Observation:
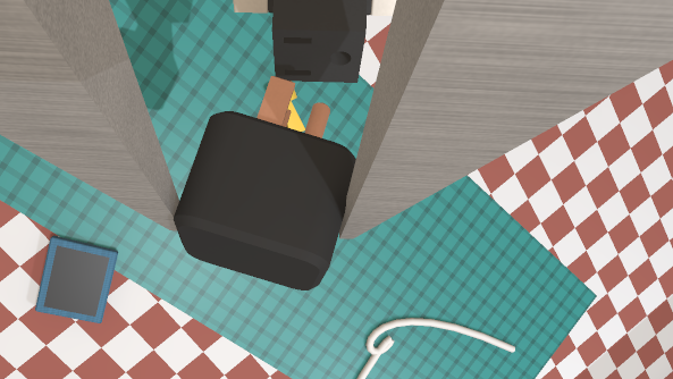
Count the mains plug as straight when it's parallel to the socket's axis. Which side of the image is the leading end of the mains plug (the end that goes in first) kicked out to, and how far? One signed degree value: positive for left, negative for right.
-14°

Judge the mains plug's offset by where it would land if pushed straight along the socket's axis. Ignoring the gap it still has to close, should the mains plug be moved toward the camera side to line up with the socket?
Yes

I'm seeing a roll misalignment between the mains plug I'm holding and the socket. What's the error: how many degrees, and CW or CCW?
6° CW

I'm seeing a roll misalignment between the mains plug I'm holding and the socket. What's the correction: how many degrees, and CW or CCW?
6° CCW

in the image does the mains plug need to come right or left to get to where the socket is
right

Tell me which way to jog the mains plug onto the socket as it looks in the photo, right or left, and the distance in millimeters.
Right, 4 millimeters
